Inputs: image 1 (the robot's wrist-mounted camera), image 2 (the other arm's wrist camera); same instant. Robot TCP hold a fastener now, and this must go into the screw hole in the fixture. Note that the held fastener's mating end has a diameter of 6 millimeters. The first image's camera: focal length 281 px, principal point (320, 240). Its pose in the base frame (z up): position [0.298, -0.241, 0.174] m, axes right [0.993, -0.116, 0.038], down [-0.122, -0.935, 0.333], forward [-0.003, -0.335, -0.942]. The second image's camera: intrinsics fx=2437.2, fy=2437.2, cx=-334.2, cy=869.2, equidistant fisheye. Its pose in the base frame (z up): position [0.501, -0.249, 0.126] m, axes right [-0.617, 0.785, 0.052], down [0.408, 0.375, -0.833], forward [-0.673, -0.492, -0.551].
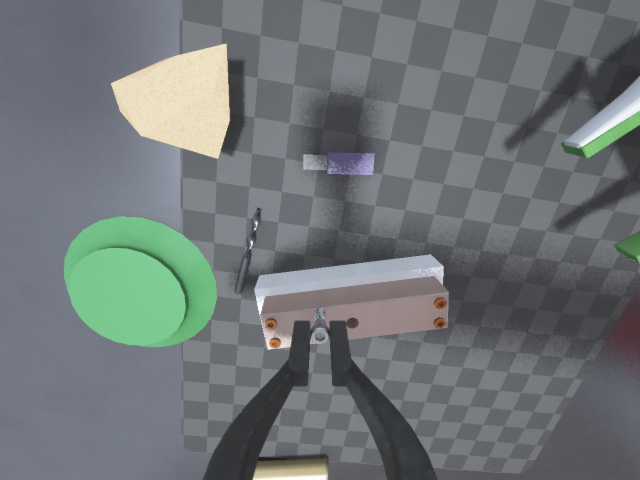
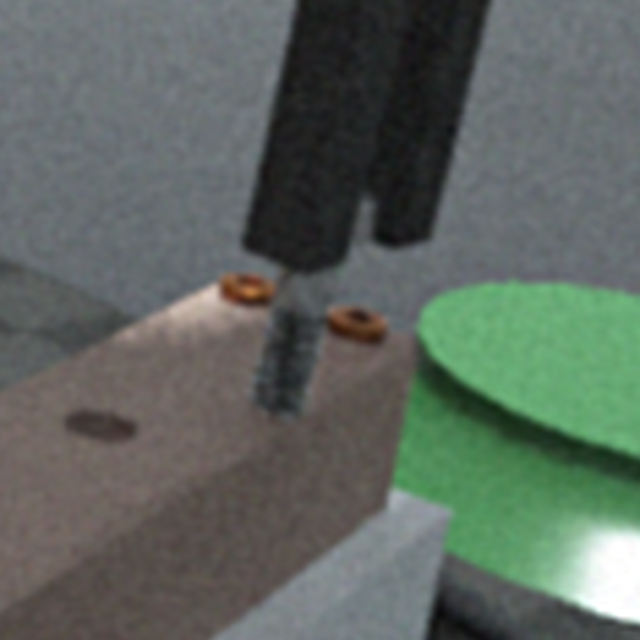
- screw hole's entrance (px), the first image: (352, 323)
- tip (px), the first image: (319, 312)
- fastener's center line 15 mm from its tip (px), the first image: (319, 327)
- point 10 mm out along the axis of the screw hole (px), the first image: (355, 334)
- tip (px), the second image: (276, 406)
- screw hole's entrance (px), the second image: (100, 425)
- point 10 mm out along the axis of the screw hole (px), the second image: (114, 326)
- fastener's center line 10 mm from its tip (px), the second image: (299, 312)
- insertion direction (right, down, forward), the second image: [-0.05, 0.83, 0.55]
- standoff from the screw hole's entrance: 0.3 mm
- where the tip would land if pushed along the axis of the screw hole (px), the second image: (275, 409)
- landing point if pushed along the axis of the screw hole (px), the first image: (319, 311)
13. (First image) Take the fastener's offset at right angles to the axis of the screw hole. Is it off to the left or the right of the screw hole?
left
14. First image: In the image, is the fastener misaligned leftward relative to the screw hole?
Yes
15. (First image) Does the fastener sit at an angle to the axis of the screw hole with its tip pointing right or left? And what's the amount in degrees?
2 degrees right
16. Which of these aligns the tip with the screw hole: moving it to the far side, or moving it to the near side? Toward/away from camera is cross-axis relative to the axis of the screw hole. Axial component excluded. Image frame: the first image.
far side
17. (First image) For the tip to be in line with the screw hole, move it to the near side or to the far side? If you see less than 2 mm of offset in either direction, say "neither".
far side
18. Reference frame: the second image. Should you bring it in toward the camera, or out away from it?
In toward the camera
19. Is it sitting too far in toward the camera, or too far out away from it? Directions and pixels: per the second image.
Too far out away from it
